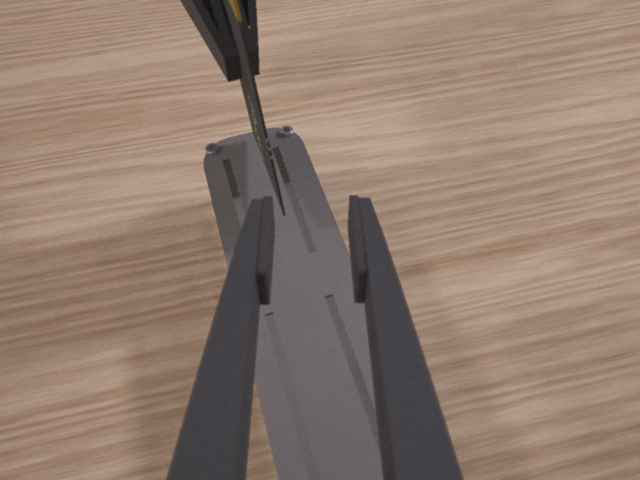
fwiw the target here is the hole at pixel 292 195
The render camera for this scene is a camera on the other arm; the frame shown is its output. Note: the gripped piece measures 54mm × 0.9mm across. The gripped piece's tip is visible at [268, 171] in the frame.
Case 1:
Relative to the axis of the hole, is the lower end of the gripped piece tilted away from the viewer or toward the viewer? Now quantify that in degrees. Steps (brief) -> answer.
Lower end at [268, 171]
50 mm back along its center line: [239, 52]
If it were straight, that would be at [249, 64]
The difference has a component of 15.1 px away from the viewer
At about 1.99 px/mm, that's 15.1 / 1.99 = 7.6 mm
Its tail end leans asin(7.6 / 50) = 9° that way, so its lower end points toward the viewer
Answer: Toward, 9°
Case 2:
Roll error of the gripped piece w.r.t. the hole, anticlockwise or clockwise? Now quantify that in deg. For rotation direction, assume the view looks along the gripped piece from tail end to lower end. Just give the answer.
0°
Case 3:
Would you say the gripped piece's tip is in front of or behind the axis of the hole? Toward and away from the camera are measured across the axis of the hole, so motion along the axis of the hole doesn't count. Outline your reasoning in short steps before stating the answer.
Lower end at [268, 171], hole at [292, 195]
Gap along the axis ≈ 7.3 mm
Pushed straight in, it lands at [270, 182]
Its miss has a component of 16.2 px away from the viewer
Scale that way ≈ 1.91 px/mm
Offset = 16.2 / 1.91 = 8.5 mm
Answer: Behind
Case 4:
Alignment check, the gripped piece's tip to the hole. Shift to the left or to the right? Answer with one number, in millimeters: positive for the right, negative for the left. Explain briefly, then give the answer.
Lower end at [268, 171], hole at [292, 195]
Gap along the axis ≈ 7.3 mm
Pushed straight in, it lands at [270, 182]
Its miss has a component of 20.3 px to the left
Scale that way ≈ 2.46 px/mm
Offset = 20.3 / 2.46 = 8.3 mm
Answer: 8.3
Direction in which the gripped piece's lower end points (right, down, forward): [0.10, 0.65, 0.75]
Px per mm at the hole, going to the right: 2.5
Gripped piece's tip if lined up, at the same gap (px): [291, 184]
